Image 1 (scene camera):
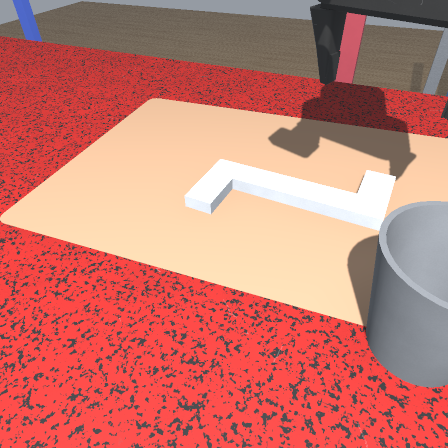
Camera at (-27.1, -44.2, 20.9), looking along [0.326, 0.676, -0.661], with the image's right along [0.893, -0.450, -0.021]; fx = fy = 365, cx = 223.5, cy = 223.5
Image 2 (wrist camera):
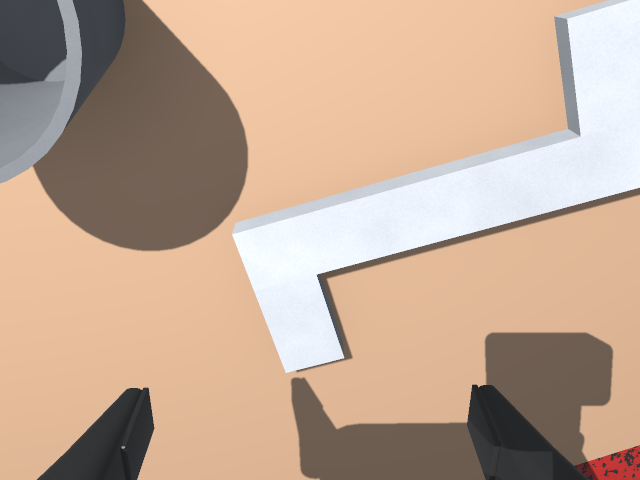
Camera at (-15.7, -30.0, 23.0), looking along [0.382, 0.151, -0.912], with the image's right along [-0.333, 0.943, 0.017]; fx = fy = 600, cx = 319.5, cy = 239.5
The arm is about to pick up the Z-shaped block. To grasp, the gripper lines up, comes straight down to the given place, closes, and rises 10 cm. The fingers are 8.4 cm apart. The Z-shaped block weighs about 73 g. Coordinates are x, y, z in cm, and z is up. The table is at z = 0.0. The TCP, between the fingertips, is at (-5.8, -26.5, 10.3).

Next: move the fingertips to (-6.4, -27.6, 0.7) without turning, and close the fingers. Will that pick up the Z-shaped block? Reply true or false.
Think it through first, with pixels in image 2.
Open fingertips: (183, 231) and (391, 230)
Their height above the table: 0.7 cm
Way in: a finger hits the Z-shaped block at (397, 220).
Answer: false

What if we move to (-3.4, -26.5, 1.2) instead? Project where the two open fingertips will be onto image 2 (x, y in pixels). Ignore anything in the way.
(190, 306) and (392, 305)

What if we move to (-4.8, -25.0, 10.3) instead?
(198, 449) and (504, 446)

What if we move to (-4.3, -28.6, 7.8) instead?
(91, 372) and (366, 370)
